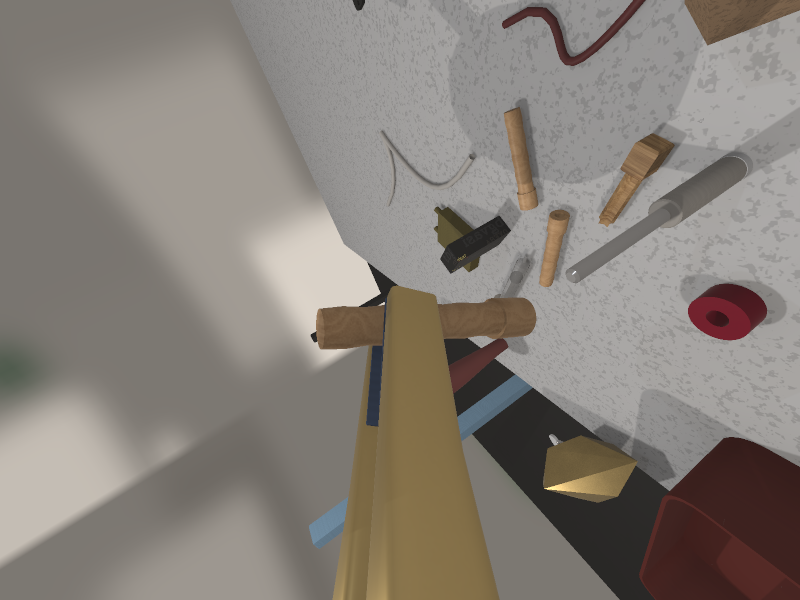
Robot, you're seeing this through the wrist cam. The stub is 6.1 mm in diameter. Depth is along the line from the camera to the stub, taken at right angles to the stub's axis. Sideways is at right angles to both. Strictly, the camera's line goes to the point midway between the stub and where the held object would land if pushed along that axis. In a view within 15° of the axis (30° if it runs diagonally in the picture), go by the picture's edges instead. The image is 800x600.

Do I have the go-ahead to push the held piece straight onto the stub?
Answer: No. Swing the held piece's tail end 22 degrees down in the image and 20 degrees away from the camera, pivoting on its leading end. Shift the held piece 1.8 mm up in the image and 0.7 mm away from the camera. Then guide it straight on.
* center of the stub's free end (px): [570, 277]
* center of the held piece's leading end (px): [521, 316]
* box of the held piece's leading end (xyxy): [507, 297, 536, 336]
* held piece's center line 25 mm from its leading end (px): [461, 320]
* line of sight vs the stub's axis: 52 degrees
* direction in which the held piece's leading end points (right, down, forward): [0.91, -0.02, 0.42]
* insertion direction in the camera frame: [0.83, -0.50, 0.23]
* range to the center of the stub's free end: 13.7 cm
